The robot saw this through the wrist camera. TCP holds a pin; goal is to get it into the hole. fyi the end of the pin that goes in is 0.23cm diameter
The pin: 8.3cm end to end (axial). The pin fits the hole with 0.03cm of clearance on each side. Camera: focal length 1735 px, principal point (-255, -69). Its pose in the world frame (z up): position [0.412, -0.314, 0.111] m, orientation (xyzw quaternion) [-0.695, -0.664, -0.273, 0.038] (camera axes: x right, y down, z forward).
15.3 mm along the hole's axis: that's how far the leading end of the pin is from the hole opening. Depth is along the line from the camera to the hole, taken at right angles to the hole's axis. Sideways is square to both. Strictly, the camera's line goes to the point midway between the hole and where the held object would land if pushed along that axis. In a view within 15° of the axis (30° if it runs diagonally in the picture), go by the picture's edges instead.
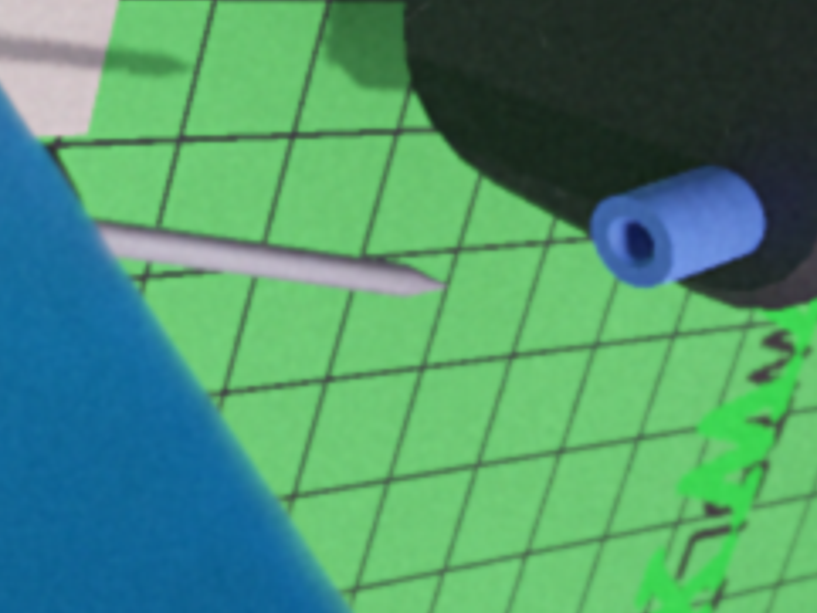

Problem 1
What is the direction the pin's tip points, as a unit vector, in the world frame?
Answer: [0.24, 0.95, 0.19]
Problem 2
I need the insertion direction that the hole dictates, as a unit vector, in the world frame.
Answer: [-0.07, 1.00, 0.00]
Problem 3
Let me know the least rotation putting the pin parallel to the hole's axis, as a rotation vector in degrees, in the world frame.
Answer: [-11, -1, 18]
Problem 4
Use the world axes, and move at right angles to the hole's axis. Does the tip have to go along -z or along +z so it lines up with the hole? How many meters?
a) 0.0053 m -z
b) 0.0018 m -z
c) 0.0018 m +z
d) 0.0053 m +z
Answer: c
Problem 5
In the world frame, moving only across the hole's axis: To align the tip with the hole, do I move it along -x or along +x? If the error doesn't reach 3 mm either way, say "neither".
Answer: neither
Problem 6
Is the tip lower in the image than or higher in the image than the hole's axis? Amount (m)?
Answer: 0.0013 m higher
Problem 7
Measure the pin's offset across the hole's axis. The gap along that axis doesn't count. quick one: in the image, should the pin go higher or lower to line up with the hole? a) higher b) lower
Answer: b
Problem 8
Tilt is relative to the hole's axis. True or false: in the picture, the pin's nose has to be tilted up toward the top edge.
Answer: True
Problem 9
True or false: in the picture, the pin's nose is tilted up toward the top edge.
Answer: False
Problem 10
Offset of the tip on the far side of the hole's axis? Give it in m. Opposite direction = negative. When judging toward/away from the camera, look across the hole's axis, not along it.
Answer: +0.0013
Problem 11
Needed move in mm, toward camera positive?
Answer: 1.3 mm
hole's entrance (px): (631, 242)
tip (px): (444, 285)
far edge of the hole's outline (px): (616, 247)
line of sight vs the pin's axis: 48 deg
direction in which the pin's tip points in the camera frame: [0.93, 0.18, 0.32]
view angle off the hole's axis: 44 deg
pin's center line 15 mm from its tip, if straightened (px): (266, 347)
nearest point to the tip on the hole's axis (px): (466, 300)
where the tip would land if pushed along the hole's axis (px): (608, 229)
